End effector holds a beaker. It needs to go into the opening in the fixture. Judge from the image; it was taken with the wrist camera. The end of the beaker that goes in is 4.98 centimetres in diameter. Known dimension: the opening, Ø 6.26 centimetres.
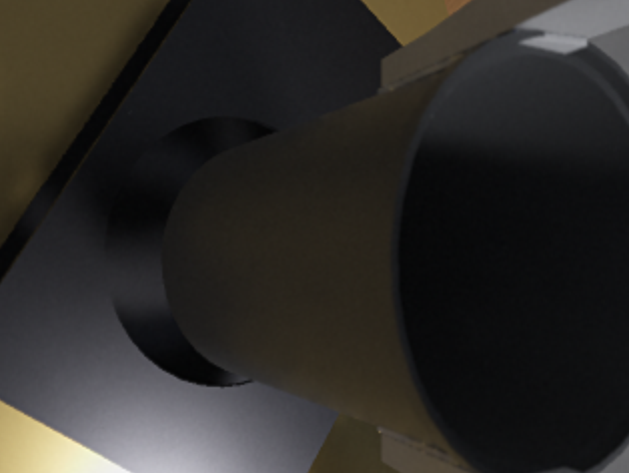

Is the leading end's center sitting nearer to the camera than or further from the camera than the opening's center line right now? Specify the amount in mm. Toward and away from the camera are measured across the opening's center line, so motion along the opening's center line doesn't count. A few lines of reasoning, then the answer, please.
Leading end at [266, 260], opening at [233, 253]
Gap along the axis ≈ 12.6 mm
Pushed straight in, it lands at [236, 257]
Its miss has a component of 3.9 px further from the camera
Scale that way ≈ 3.75 px/mm
Offset = 3.9 / 3.75 = 1.0 mm
Final answer: further, 1.0 mm

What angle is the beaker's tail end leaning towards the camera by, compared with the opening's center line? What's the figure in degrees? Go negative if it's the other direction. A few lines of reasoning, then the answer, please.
If it were straight, the beaker would be seen about 33° from end-on
It's seen about 35° from end-on
Its tail end leans 35 - 33 = 2° further from the camera, so its leading end points nearer to the camera
Final answer: -2

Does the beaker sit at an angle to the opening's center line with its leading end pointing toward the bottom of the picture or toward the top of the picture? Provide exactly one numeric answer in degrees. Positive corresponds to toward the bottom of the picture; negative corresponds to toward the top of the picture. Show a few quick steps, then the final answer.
Leading end at [266, 260]
50 mm back along its center line: [468, 260]
If it were straight, that would be at [461, 280]
The difference has a component of 21.1 px toward the top of the picture
At about 7.05 px/mm, that's 21.1 / 7.05 = 3.0 mm
Its tail end leans asin(3.0 / 50) = 3° that way, so its leading end points toward the bottom of the picture
Final answer: 3
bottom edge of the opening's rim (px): [219, 387]
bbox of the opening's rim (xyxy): [104, 115, 341, 386]
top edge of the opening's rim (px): [247, 118]
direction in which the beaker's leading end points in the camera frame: [-0.43, 0.00, 0.90]
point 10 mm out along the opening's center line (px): [256, 255]
